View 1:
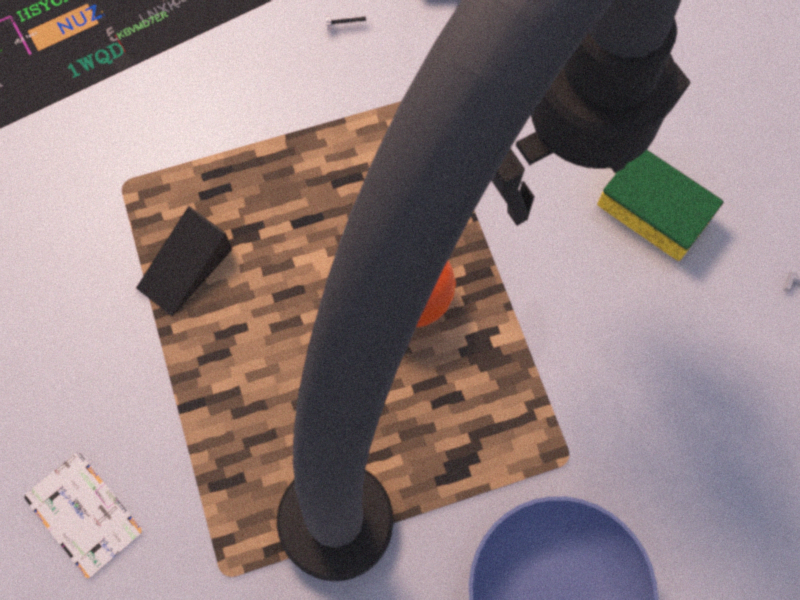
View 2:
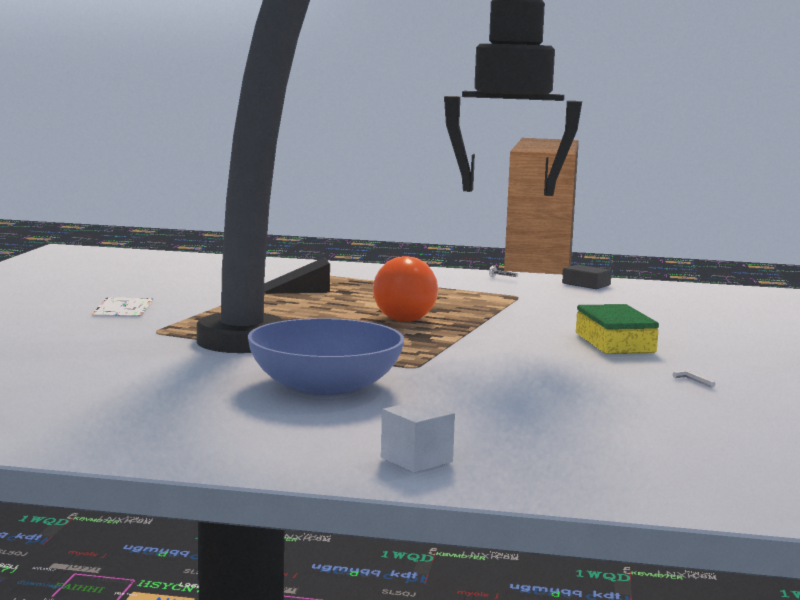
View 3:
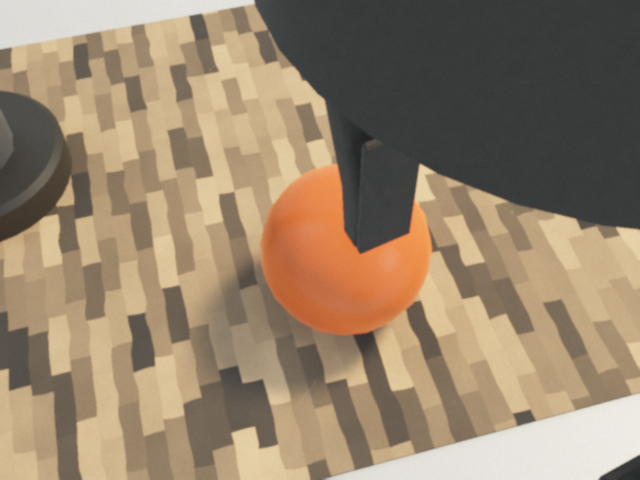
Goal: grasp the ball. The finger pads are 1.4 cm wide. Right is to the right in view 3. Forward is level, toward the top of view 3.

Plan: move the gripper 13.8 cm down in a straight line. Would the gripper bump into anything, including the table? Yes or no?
No
